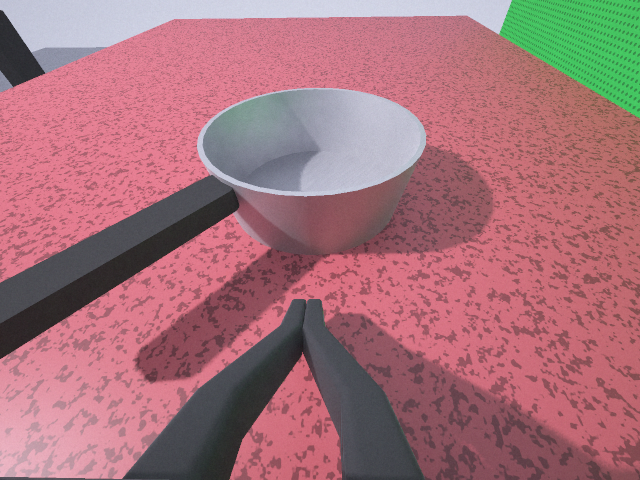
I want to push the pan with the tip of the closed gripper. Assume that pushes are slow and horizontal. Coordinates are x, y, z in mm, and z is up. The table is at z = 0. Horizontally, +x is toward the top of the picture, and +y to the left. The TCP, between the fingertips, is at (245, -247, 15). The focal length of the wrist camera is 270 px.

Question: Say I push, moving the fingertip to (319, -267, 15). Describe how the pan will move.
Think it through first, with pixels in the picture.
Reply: The push goes from (306, 313) to (338, 215).
In the picture, it goes mostly up.
The center of mass is at (307, 176). Projected to the push's height, it's at (307, 183).
The push's line passes right of the center of mass.
Pushing up, right of the center of mass, turns it counterclockwise.
Answer: It slides, and turns counterclockwise by about 10° (seen from above).

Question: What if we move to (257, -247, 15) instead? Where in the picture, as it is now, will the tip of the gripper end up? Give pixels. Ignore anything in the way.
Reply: (307, 292)
